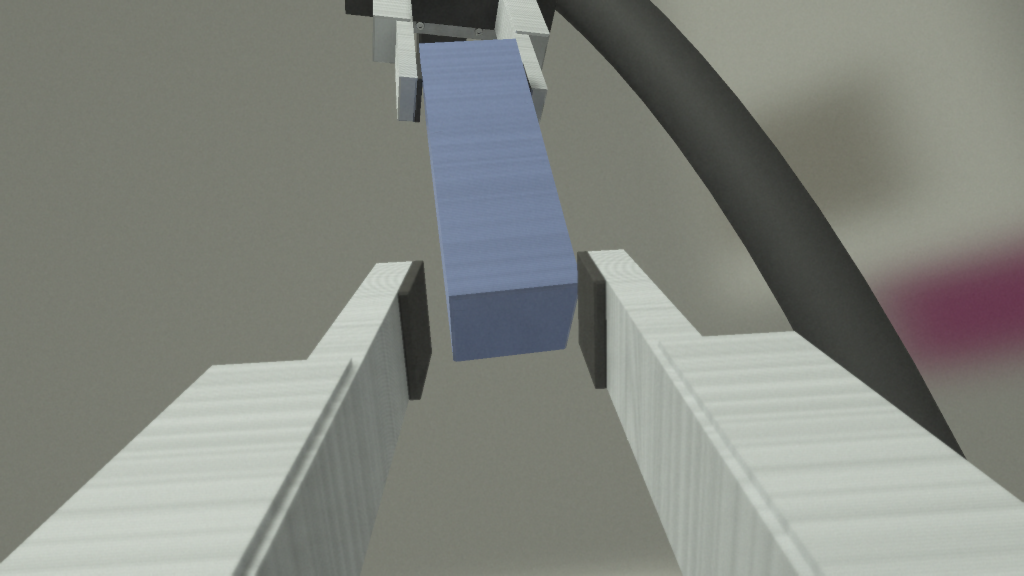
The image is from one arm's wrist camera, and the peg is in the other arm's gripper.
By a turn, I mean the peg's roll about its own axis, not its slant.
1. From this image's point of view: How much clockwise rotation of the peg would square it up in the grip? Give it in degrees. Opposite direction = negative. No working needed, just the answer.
+8
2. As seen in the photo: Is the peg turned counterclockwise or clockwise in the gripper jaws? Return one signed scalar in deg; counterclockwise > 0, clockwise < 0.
+8
